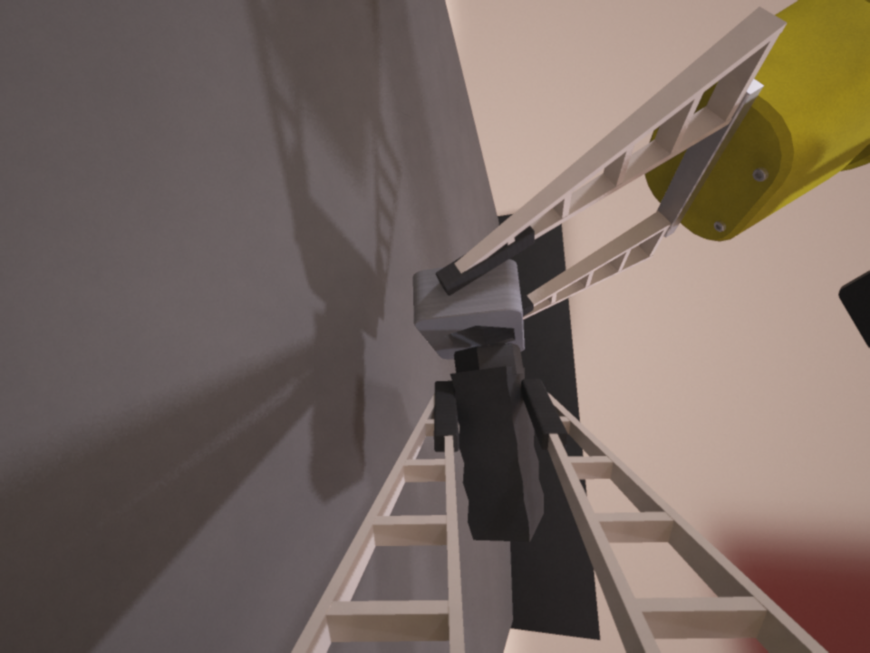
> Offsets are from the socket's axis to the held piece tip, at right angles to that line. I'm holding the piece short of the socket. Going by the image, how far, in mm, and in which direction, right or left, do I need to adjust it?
2.1 mm, left
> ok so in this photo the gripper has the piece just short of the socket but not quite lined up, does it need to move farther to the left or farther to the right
farther to the left
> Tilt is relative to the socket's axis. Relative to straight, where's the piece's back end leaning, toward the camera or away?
It's leaning away from the camera.
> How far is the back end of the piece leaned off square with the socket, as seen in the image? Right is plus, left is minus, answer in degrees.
3°
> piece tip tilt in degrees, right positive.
-3
